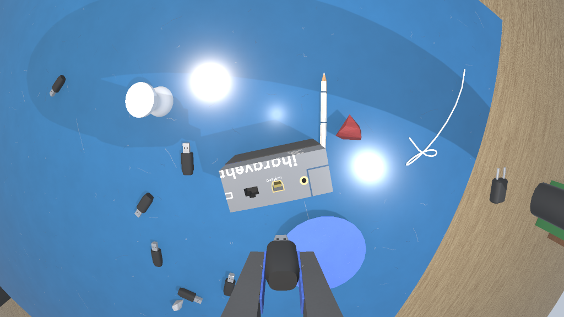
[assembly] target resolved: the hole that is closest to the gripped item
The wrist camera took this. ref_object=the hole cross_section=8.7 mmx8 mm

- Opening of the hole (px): (277, 186)
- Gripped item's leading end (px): (281, 240)
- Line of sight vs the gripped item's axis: 25°
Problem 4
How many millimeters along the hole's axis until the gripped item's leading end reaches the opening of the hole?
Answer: Can't tell exactly from this far: roughly 75 to 97 mm. A closer look would help.
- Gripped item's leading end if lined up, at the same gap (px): (276, 229)
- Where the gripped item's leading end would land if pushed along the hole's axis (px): (280, 193)
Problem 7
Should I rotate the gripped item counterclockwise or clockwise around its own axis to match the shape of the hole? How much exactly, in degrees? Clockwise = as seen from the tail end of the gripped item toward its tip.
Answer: Counterclockwise, 12°
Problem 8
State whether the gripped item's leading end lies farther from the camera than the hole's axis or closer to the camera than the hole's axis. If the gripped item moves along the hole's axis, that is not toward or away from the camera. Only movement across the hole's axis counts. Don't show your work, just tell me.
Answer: Farther
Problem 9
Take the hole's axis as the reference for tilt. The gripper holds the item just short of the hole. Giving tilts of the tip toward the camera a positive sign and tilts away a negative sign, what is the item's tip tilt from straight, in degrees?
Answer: -3°
